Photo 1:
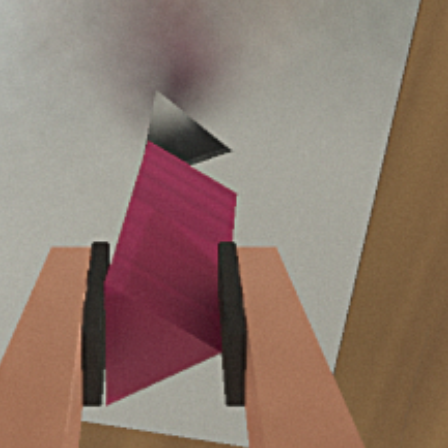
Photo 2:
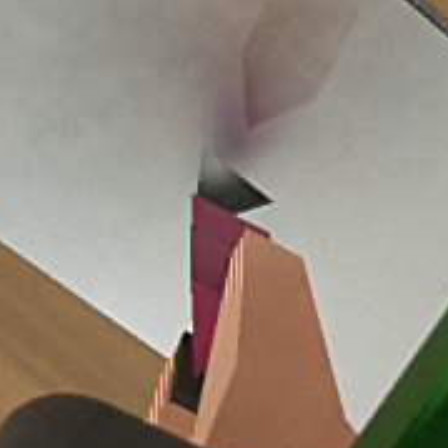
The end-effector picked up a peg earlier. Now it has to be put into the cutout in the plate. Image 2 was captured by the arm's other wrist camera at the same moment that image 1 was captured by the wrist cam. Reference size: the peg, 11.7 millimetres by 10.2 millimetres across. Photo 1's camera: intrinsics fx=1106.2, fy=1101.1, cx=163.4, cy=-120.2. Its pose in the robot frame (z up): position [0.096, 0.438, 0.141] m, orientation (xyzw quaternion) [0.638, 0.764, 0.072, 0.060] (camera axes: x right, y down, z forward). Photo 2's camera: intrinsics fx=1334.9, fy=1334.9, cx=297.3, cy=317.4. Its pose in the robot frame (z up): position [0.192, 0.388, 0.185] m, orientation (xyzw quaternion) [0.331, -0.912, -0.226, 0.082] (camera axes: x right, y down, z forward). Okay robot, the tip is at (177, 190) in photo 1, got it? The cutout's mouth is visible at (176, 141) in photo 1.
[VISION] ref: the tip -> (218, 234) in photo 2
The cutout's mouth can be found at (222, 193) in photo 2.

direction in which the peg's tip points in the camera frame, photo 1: [0.11, -0.17, 0.98]
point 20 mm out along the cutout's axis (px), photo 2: (215, 254)
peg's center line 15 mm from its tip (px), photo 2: (220, 275)
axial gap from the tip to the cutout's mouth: 13.6 mm
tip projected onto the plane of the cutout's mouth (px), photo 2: (223, 194)
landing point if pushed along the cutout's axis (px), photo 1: (176, 140)
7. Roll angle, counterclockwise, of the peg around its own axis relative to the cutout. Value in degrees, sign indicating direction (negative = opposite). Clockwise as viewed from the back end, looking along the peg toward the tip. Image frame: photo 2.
+10
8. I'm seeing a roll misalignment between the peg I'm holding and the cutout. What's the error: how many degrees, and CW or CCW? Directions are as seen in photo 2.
10° CCW
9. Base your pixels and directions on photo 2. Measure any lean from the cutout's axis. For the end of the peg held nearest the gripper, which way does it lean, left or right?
right
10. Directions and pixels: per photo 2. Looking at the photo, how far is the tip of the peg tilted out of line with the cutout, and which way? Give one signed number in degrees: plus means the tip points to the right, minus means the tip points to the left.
-3°
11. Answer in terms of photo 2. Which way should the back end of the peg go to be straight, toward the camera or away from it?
Away from the camera, by 5°.
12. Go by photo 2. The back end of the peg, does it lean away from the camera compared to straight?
No
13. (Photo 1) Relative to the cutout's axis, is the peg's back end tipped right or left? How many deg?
6° left
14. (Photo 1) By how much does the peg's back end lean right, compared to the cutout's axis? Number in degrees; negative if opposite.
-6
